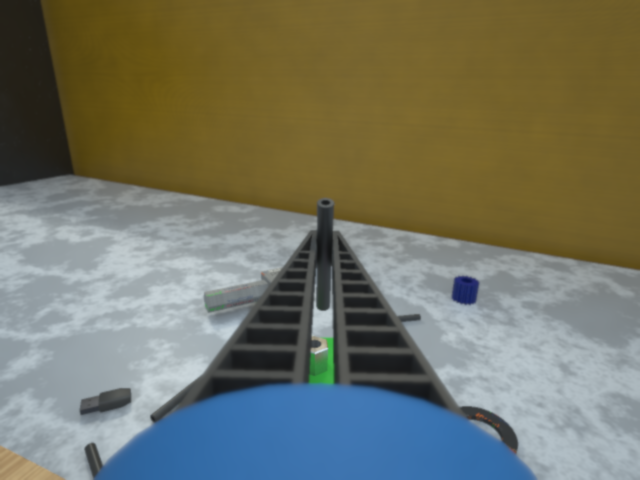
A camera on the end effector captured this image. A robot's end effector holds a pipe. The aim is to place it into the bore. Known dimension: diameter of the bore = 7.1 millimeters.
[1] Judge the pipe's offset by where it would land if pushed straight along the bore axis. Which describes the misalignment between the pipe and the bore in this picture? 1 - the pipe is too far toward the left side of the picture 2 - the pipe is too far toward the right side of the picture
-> 2

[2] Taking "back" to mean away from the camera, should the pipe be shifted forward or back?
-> forward

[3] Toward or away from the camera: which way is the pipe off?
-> Away from the camera

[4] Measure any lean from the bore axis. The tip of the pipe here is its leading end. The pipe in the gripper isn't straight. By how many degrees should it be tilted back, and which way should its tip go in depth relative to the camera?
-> 18.5°, tip toward the camera

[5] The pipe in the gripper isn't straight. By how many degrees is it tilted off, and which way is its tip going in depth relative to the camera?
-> 18.5°, tip away from the camera
